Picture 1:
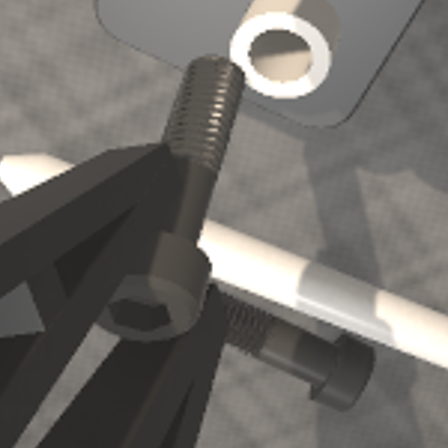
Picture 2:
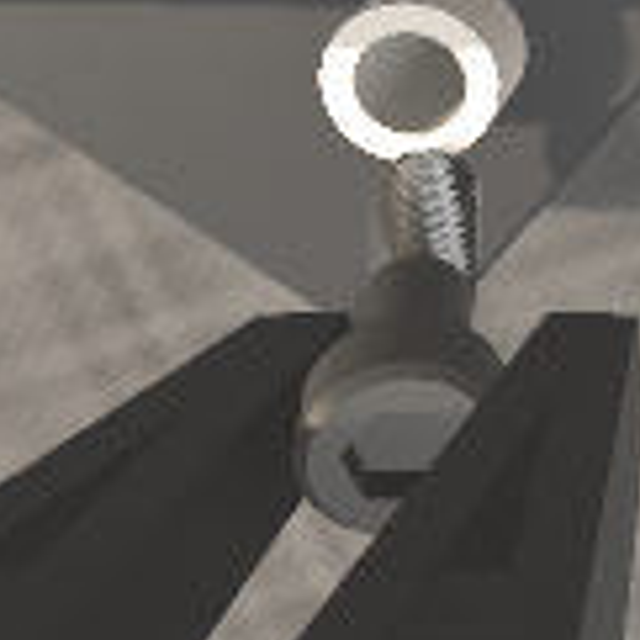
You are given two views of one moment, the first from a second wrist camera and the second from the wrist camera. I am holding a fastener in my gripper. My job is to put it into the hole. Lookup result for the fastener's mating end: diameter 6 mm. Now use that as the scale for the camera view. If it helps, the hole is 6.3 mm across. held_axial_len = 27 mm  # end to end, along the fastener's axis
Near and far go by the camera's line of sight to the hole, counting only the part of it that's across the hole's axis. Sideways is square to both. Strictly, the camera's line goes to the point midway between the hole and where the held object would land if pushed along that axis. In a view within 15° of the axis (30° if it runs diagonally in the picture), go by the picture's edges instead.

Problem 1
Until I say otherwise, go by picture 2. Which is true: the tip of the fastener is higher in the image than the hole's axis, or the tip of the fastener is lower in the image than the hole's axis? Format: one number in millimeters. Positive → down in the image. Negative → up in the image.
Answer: 6.5
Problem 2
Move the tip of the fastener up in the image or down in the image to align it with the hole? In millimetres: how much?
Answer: Up, 6.5 mm
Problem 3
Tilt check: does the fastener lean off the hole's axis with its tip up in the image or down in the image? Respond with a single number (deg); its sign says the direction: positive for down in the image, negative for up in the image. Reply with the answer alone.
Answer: -2.3
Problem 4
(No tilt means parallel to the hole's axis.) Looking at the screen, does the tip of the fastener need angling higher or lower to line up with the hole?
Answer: Lower
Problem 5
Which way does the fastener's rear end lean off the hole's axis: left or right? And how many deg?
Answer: Right, 14.3 degrees
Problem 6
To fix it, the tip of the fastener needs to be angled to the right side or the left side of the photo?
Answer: It needs to be angled to the right side.
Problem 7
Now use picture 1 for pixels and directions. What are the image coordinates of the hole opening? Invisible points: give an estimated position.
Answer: (280, 56)
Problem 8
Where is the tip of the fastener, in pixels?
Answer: (216, 74)
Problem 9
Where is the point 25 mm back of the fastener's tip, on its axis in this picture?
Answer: (148, 288)
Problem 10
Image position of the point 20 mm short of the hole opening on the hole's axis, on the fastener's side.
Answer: (226, 175)
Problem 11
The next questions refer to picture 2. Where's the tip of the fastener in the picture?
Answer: (425, 193)
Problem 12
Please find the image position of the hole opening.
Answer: (409, 84)
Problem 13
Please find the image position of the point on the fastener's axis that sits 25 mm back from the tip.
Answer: (404, 427)
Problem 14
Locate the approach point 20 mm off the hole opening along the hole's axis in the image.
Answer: (280, 242)
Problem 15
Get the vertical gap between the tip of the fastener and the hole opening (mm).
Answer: 0.8 mm
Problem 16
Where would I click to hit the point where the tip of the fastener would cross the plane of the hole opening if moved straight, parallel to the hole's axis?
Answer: (429, 187)
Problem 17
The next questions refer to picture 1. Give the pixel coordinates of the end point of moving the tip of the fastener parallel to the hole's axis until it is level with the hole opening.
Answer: (218, 70)
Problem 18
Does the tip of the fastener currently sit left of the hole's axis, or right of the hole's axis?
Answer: Left
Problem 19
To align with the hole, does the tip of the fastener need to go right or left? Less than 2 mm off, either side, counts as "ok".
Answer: Right
